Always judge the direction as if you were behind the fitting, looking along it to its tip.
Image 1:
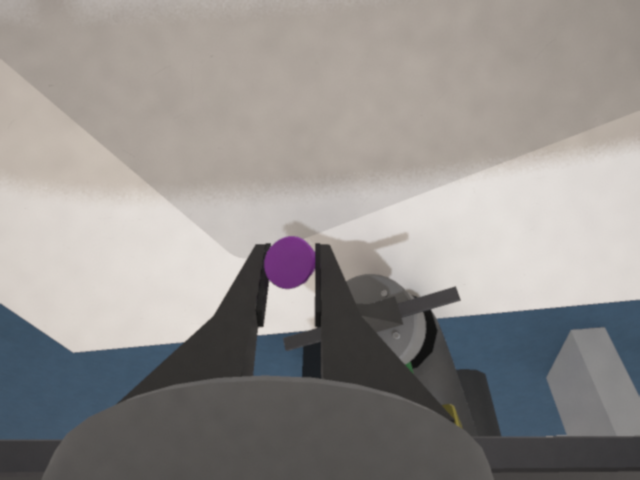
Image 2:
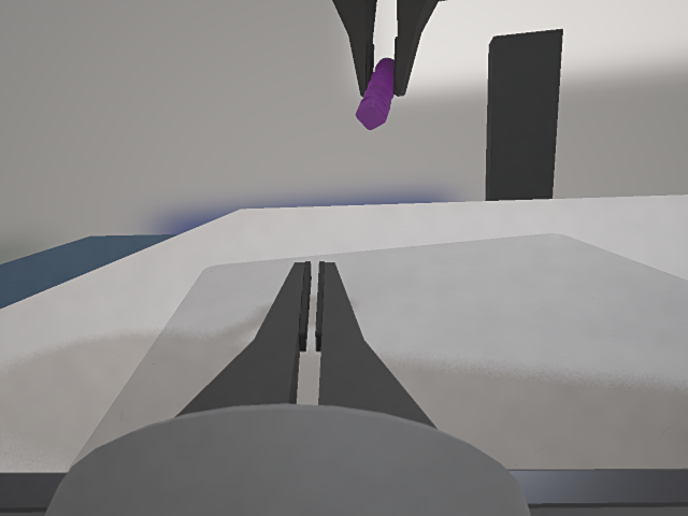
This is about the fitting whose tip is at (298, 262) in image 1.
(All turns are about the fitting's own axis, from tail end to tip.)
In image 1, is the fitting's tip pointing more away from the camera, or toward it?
Away
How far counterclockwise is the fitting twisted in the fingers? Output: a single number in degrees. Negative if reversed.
-26
